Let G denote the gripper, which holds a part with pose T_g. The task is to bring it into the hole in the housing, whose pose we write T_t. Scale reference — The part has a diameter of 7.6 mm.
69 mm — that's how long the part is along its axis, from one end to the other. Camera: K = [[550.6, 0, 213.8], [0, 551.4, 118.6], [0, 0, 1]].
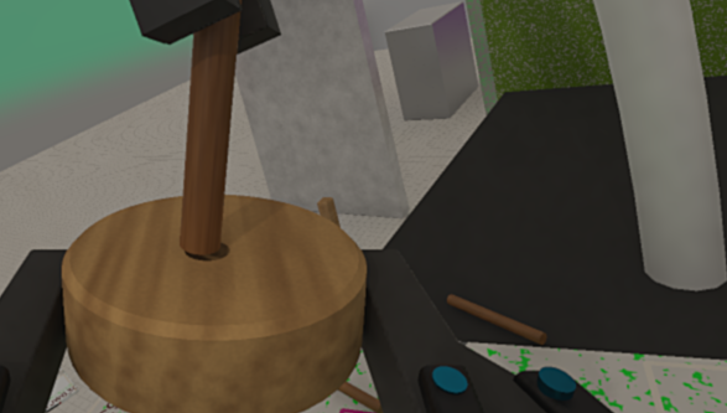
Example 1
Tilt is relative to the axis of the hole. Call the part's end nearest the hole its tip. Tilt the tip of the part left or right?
Right

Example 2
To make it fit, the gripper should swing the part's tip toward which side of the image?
Right

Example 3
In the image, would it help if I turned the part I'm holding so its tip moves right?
Yes

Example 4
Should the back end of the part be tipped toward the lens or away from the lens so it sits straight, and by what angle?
Away from the lens, 1.5°

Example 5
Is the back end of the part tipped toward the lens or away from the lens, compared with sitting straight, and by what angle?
Toward the lens, 1.5°

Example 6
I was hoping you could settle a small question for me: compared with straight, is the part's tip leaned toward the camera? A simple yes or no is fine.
No

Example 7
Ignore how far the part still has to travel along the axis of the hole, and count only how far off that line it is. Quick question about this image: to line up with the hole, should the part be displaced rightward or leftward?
It should be displaced rightward.

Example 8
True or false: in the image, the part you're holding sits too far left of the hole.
True
